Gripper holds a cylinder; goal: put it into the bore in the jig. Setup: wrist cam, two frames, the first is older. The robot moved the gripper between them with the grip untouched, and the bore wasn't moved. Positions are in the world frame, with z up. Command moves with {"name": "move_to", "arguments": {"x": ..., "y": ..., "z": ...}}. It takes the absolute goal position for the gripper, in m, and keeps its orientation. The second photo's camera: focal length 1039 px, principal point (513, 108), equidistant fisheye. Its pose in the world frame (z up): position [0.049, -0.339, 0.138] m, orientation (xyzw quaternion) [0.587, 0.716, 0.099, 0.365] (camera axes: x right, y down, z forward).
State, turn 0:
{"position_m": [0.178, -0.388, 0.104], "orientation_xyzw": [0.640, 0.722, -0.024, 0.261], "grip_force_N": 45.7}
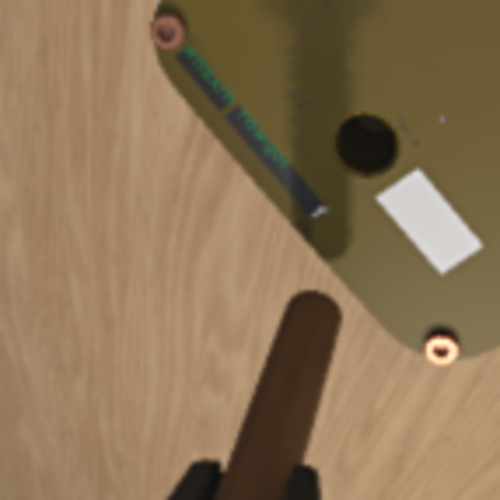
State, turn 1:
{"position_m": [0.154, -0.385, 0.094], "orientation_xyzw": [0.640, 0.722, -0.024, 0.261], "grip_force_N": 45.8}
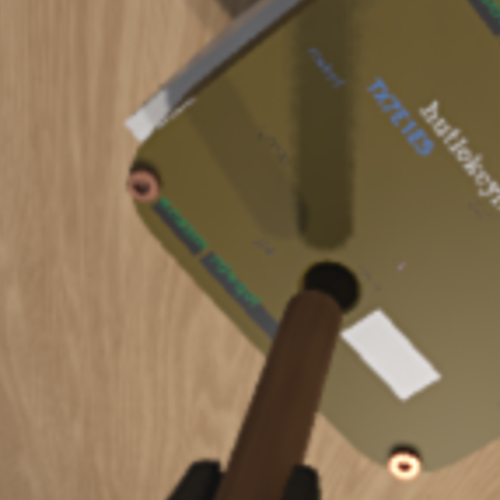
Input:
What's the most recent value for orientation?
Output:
[0.640, 0.722, -0.024, 0.261]

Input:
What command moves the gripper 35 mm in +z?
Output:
{"name": "move_to", "arguments": {"x": 0.154, "y": -0.385, "z": 0.129}}

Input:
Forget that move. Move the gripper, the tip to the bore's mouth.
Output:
{"name": "move_to", "arguments": {"x": 0.159, "y": -0.388, "z": 0.086}}
